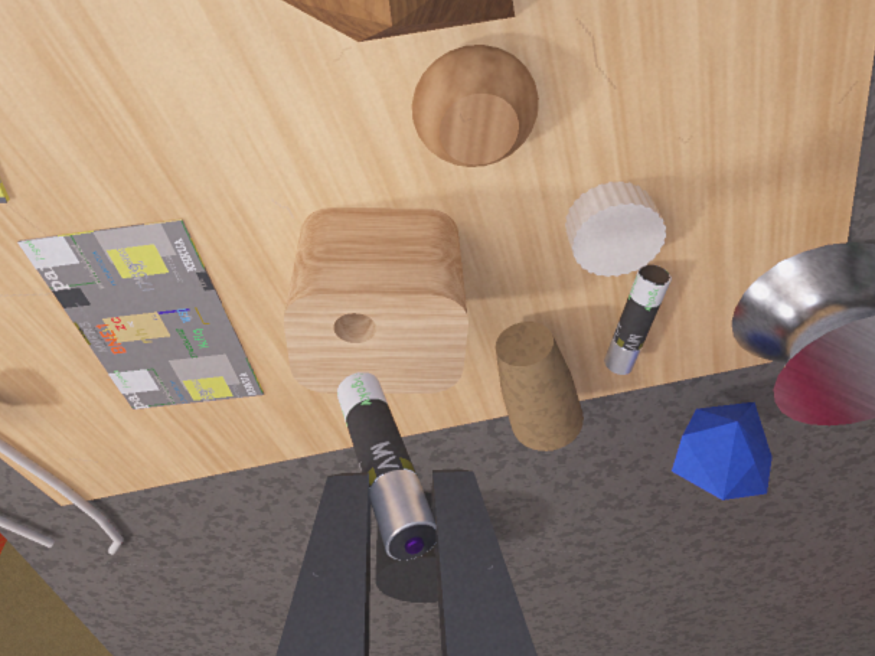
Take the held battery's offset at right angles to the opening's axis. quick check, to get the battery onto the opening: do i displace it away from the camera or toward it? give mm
away from the camera, 4 mm

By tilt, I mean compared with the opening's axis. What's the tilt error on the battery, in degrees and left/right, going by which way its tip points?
16° left

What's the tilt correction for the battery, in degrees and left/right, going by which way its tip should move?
16° right

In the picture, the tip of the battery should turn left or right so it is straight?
right

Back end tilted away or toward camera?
toward

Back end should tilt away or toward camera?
away

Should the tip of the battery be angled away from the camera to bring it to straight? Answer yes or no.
no

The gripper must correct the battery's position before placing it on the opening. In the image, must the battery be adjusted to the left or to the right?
To the left
